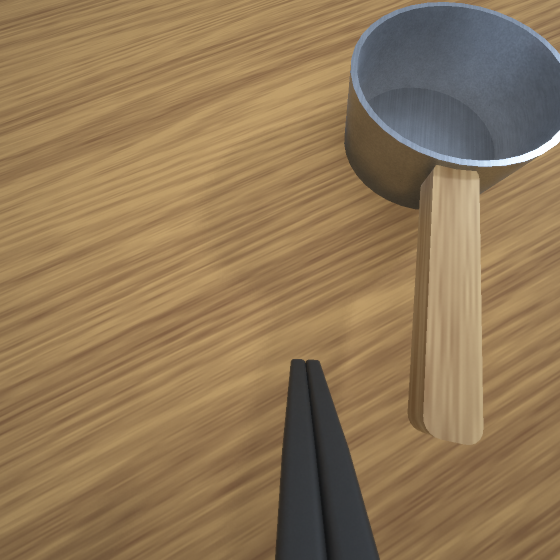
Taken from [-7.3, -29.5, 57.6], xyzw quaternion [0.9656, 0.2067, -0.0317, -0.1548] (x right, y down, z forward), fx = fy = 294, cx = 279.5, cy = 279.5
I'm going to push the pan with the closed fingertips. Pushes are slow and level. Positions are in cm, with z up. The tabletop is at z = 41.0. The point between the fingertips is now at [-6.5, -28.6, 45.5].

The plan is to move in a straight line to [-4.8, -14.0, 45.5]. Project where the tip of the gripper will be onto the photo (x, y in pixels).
[440, 117]

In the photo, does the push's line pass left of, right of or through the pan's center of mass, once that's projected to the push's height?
Through it

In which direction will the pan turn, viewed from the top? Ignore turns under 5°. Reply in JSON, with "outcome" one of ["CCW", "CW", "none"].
{"outcome": "none"}
